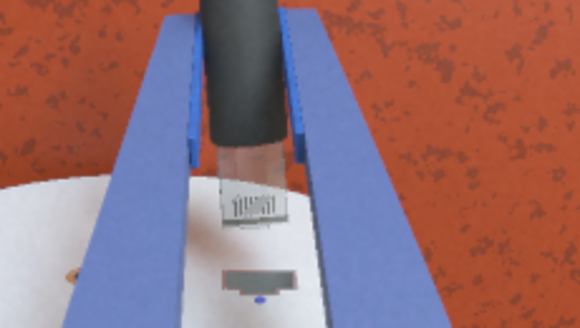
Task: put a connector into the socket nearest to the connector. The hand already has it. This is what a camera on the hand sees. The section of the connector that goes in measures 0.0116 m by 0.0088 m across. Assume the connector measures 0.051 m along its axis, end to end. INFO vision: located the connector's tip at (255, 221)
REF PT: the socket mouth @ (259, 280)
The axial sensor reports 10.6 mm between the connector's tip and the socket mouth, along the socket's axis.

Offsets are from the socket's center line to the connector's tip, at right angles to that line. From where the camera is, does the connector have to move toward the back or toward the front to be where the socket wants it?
front

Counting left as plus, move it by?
-0.9 mm

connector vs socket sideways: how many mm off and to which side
0.9 mm, left

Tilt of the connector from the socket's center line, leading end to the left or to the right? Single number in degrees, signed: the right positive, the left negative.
5

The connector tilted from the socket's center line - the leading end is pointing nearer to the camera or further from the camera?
Nearer

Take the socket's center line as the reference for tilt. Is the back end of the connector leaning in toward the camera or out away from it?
away

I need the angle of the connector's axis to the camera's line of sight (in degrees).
76°

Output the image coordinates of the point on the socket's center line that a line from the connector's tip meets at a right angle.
(260, 226)

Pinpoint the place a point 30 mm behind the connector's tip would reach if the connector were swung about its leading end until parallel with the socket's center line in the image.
(256, 59)

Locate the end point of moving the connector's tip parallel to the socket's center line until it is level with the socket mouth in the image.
(255, 274)
